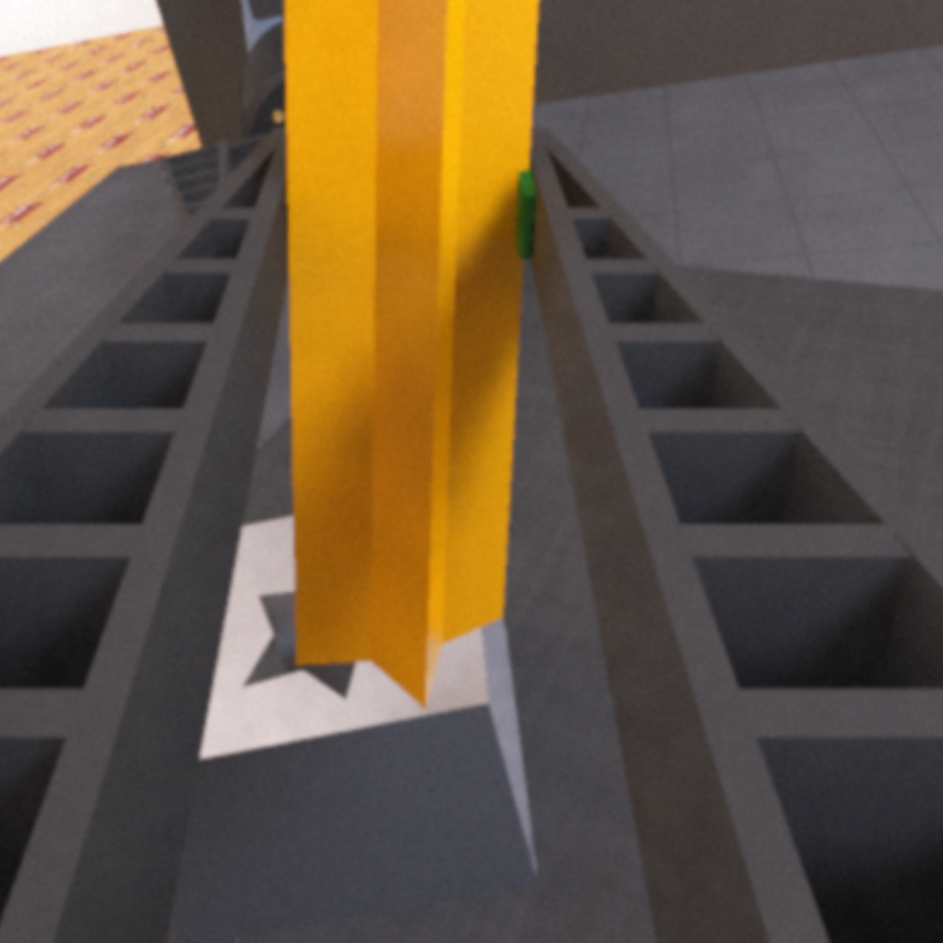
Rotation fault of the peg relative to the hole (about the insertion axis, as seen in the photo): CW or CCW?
CW
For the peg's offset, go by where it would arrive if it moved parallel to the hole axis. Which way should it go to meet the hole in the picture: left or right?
Left
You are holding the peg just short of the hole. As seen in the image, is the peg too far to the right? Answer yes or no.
Yes
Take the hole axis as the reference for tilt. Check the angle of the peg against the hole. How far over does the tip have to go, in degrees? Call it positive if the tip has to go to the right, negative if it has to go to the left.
+14°
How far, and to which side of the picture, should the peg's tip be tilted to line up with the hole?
14° to the right
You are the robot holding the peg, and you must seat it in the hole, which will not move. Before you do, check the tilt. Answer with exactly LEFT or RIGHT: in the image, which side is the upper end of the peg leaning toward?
RIGHT
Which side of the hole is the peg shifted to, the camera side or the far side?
The camera side, 25.1 mm.
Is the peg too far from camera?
No
